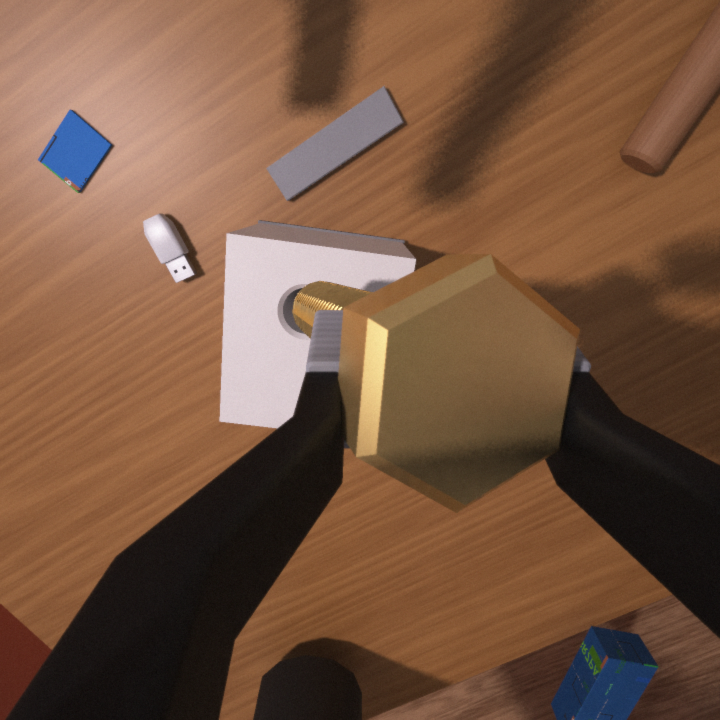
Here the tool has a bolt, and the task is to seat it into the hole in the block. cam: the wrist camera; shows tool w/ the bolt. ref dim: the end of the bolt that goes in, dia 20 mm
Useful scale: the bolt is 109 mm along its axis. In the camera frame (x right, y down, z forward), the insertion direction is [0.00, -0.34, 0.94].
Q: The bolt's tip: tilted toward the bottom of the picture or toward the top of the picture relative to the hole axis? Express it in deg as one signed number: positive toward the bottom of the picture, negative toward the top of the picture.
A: 7

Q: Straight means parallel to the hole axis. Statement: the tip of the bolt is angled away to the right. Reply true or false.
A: false

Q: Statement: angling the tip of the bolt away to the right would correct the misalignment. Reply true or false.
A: true

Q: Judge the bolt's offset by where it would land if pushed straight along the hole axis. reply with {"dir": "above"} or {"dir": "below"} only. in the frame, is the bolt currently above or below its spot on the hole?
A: {"dir": "above"}

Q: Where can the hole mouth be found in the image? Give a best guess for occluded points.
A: (306, 312)

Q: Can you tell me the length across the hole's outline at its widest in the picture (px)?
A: 48 px

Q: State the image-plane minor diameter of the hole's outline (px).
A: 46 px

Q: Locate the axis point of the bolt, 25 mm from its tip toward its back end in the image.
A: (336, 317)

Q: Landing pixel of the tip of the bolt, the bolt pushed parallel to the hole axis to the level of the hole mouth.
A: (327, 289)

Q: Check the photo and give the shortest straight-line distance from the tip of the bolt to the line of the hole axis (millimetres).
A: 13.2 mm
